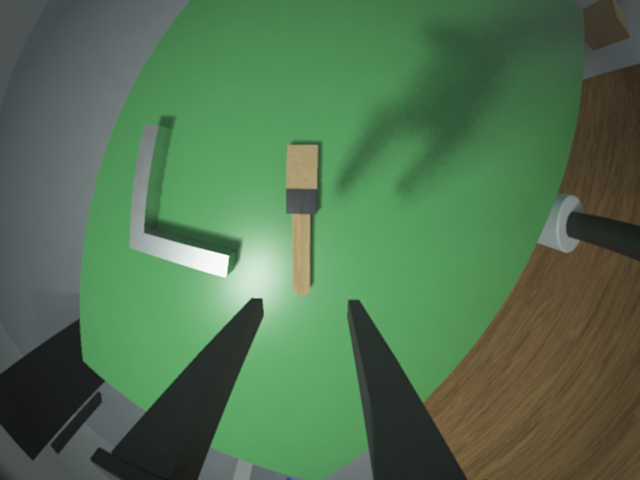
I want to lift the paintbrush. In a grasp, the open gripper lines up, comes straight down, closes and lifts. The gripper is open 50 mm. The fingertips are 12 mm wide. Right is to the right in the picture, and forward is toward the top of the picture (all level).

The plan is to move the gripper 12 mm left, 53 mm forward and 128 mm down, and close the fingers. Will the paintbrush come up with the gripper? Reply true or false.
true

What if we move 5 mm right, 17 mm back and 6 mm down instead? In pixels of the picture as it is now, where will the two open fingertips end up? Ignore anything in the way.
[275, 325] and [353, 326]

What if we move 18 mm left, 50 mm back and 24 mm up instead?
[237, 389] and [317, 395]

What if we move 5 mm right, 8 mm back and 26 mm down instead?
[279, 299] and [350, 300]

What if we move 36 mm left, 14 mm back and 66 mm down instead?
[241, 285] and [297, 286]
